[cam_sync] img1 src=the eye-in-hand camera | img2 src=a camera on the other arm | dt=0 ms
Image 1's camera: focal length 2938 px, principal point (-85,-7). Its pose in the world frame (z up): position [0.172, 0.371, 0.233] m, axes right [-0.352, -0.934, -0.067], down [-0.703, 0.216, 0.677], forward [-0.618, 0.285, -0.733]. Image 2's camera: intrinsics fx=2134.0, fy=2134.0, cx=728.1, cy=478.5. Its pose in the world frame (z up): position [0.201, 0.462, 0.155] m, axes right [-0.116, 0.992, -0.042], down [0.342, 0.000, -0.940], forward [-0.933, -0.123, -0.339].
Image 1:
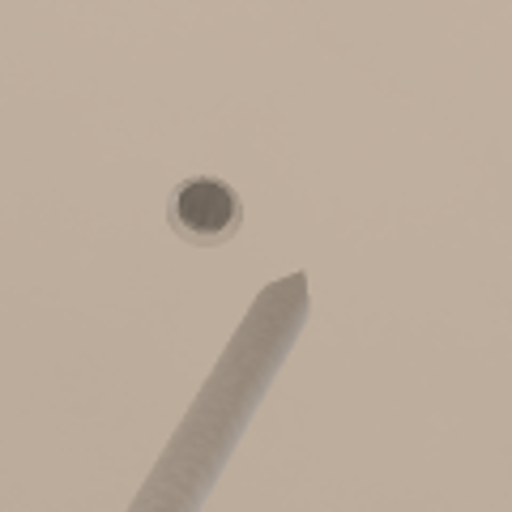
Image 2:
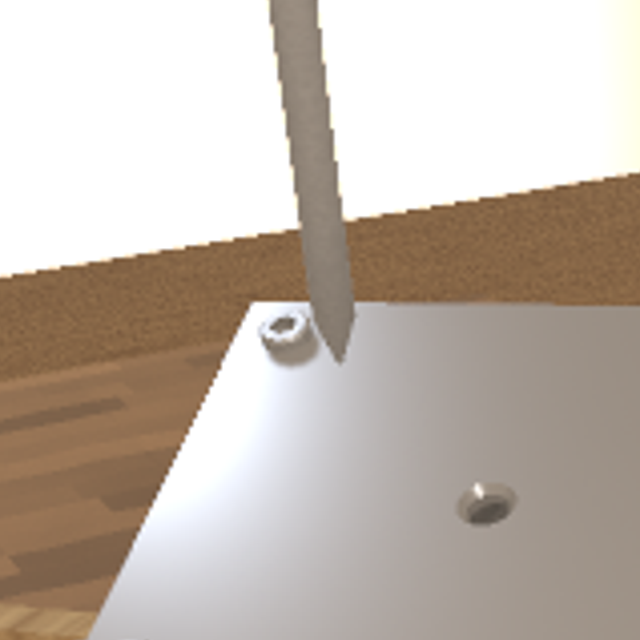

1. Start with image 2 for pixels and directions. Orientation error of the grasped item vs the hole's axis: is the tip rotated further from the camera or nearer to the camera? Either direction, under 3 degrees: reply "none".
Further

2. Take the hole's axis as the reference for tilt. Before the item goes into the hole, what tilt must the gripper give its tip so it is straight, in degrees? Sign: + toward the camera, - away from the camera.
+7°
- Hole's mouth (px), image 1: (204,211)
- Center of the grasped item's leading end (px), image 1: (301,274)
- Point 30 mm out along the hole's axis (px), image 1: (164,397)
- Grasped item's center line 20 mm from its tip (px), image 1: (225,406)
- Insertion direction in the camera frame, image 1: [0.17, -0.32, 0.93]
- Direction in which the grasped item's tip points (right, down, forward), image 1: [0.34, -0.30, 0.89]
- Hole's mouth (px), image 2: (486,503)
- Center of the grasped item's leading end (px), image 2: (339,361)
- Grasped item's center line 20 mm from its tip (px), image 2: (316,180)
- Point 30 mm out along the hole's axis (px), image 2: (413,244)
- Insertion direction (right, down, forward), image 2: [0.12, 0.71, 0.69]
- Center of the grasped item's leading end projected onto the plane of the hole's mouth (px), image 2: (391,518)
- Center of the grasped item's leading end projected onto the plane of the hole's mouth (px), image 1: (315,165)
